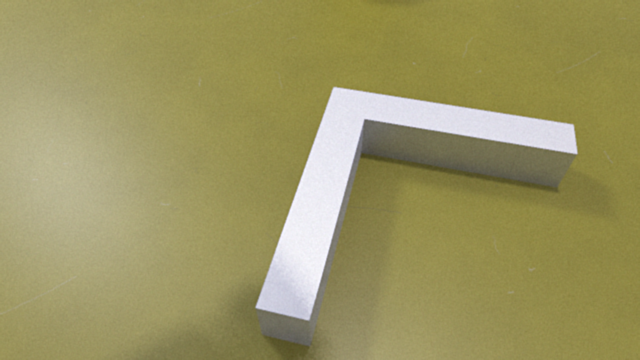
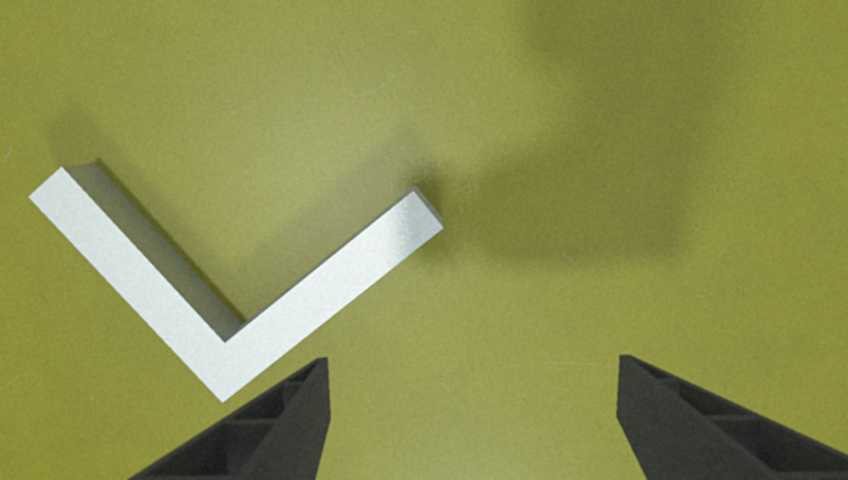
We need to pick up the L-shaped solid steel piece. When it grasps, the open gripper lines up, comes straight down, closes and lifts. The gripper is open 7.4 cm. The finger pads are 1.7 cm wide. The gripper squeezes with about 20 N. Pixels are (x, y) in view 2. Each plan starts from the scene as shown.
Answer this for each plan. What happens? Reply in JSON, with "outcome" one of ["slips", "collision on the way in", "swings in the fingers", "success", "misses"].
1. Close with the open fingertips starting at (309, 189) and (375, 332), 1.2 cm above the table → {"outcome": "swings in the fingers"}
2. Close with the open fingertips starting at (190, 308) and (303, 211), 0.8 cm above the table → {"outcome": "collision on the way in"}
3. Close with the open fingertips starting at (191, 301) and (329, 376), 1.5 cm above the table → {"outcome": "collision on the way in"}
